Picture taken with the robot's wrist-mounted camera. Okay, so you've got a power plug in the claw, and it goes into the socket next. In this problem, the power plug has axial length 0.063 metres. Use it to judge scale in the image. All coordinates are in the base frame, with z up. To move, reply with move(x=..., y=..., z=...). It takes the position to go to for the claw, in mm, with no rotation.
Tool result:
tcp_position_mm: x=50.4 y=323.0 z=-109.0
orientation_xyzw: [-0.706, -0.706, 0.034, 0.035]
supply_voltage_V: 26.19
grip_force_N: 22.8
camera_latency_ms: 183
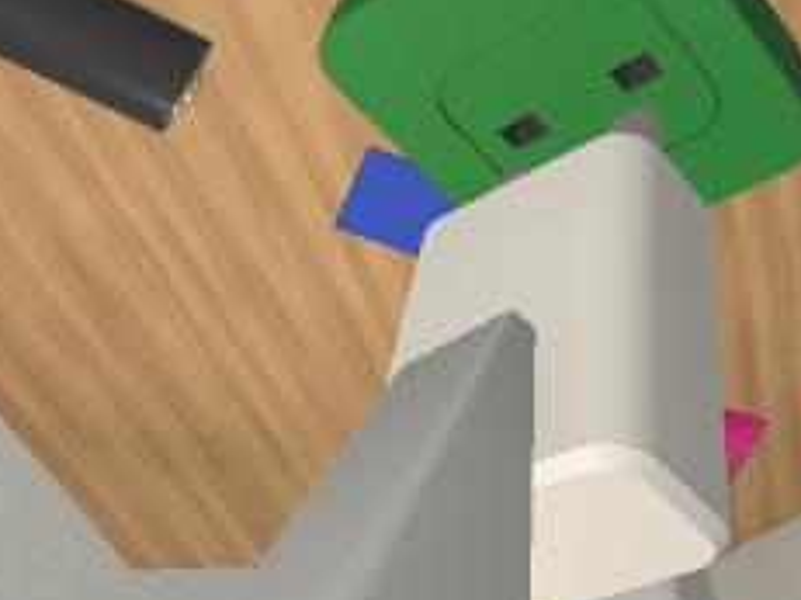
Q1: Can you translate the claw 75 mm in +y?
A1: move(x=50.4, y=398.0, z=-109.0)

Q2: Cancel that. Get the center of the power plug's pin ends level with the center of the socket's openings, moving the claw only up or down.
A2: move(x=50.4, y=323.0, z=-120.5)
